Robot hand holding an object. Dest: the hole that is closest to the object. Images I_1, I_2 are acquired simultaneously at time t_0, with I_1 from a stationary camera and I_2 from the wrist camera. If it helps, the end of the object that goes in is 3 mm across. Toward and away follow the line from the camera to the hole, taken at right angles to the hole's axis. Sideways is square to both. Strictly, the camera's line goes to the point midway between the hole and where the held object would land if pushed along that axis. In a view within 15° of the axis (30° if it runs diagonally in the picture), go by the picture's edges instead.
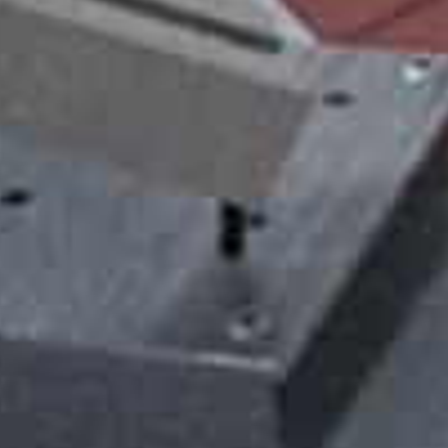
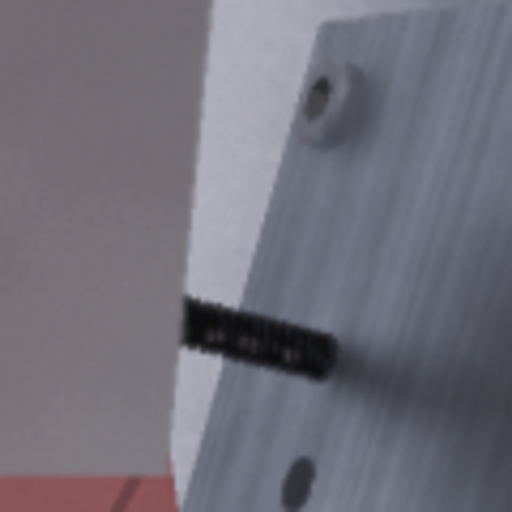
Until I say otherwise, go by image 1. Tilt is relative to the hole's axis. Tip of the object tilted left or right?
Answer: Left

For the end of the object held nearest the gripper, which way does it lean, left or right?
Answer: right

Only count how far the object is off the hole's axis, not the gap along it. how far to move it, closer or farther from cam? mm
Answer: farther, 6.9 mm

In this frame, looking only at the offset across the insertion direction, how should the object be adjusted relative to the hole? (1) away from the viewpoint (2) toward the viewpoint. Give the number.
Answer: 1

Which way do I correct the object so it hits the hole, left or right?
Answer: right

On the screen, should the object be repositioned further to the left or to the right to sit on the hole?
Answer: It should be repositioned further to the right.

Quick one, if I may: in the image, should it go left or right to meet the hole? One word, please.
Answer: right
